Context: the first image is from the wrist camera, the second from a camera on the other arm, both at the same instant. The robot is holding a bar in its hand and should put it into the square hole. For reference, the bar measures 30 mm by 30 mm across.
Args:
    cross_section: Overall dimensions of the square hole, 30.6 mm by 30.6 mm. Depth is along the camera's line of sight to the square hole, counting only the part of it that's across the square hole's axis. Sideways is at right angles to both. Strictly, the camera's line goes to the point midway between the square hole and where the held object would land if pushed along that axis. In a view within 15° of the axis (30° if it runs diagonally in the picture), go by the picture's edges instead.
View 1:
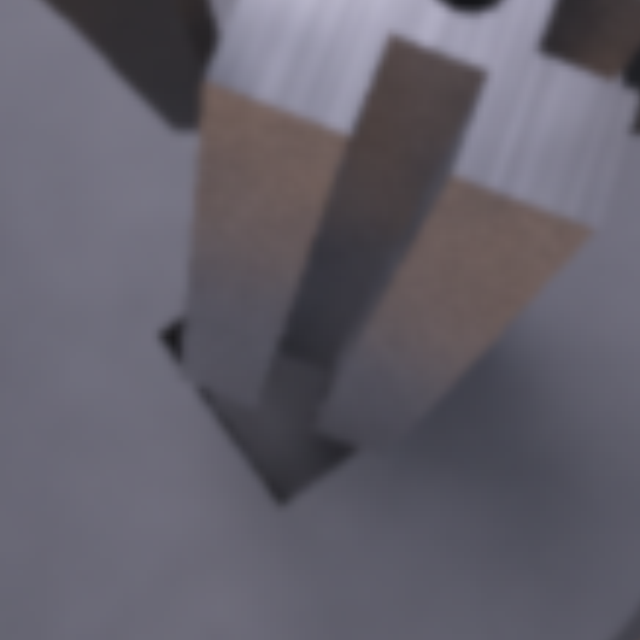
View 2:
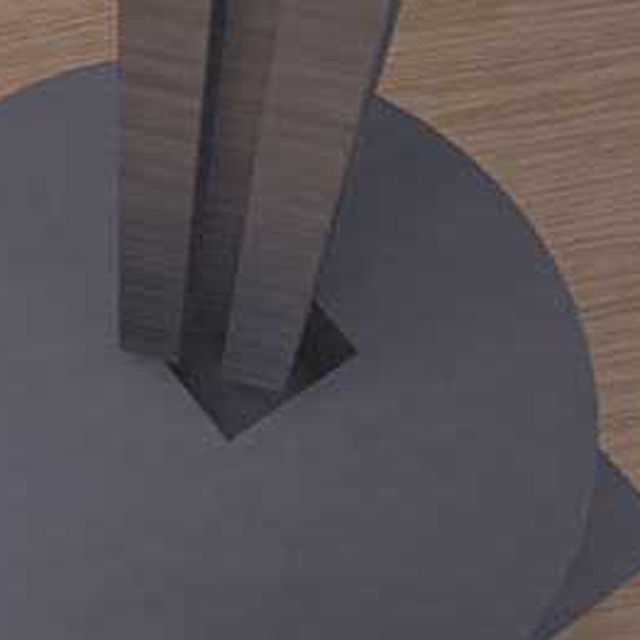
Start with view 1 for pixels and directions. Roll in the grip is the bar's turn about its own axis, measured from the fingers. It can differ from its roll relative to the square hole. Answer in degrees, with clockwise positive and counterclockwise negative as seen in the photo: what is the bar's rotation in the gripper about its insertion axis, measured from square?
+20°
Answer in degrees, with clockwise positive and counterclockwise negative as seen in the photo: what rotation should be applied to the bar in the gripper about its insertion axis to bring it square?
-20°
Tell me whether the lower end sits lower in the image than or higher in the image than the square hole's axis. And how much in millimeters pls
higher, 5 mm
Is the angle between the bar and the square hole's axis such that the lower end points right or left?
left
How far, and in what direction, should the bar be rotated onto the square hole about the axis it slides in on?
34 degrees clockwise
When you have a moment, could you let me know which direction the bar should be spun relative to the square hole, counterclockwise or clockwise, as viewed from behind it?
Clockwise
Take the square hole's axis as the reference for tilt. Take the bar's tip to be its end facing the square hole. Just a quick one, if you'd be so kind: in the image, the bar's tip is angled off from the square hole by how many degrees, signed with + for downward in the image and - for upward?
+5°
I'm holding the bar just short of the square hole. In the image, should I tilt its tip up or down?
Up
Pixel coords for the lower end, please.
[319, 318]
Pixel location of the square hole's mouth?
[304, 357]
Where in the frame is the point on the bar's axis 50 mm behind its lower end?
[358, 229]
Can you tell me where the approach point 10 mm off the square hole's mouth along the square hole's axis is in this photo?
[300, 350]
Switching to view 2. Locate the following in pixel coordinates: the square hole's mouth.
[242, 335]
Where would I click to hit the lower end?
[224, 303]
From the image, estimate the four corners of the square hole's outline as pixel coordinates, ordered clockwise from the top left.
[128, 317], [256, 233], [359, 352], [228, 442]
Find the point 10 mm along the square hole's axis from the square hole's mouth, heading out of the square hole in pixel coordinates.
[254, 308]
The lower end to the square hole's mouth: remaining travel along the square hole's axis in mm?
7 mm
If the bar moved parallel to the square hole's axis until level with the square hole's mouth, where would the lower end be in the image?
[217, 322]
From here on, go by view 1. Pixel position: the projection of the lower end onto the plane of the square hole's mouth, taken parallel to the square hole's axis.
[322, 324]
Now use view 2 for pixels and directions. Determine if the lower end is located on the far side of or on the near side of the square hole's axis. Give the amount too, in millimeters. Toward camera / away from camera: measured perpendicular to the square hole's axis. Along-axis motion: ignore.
far side, 1 mm
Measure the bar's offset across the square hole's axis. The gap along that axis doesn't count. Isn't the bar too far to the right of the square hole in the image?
No
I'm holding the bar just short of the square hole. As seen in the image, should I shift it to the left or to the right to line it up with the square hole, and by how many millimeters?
To the right, 5 mm
